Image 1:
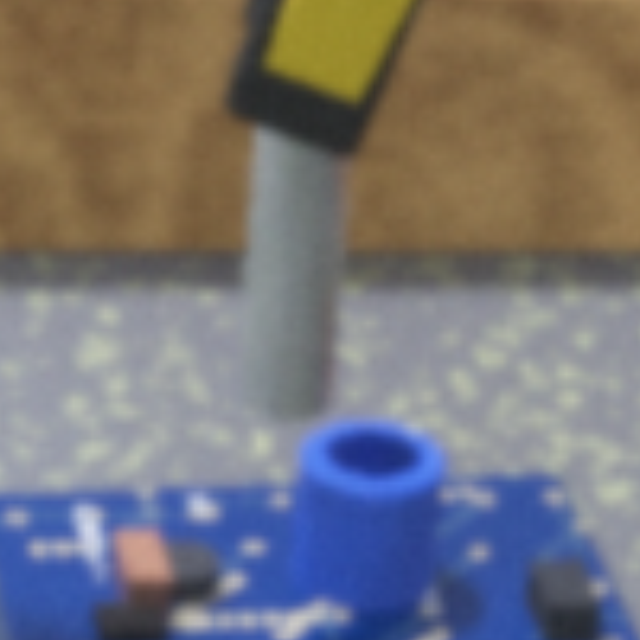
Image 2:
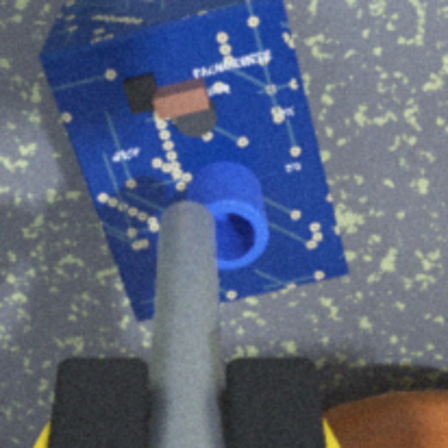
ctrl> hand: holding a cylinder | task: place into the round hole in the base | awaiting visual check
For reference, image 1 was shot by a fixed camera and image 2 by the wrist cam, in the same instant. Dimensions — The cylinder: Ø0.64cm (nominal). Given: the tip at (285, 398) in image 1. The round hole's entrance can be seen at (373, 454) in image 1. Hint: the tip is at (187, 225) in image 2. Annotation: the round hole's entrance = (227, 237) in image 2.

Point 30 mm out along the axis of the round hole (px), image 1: (407, 65)
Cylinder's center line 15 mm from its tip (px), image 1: (299, 202)
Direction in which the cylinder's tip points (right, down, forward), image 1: [-0.11, 0.86, 0.49]
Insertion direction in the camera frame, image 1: [-0.12, 0.86, 0.49]
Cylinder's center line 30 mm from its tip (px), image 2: (187, 444)
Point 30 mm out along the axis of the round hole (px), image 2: (244, 435)
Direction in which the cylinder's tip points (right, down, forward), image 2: [0.00, -0.35, 0.94]
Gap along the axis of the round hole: 6.6 mm
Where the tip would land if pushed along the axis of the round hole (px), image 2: (186, 194)
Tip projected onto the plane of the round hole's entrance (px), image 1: (279, 481)
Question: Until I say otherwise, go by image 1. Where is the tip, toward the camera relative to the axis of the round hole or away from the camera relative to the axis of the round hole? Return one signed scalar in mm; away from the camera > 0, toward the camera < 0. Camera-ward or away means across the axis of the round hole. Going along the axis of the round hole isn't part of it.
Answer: -4.9
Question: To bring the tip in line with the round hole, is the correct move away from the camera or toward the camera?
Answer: Away
